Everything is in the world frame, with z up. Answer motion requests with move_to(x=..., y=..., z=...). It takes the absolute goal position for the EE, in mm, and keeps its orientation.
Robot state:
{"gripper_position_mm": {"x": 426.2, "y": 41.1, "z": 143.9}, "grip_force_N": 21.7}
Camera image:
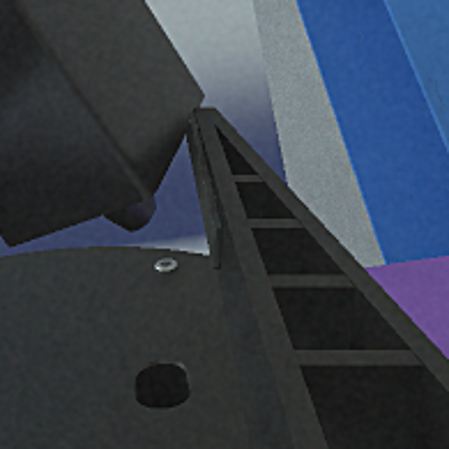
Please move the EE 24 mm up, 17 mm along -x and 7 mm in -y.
move_to(x=409.2, y=34.1, z=167.9)
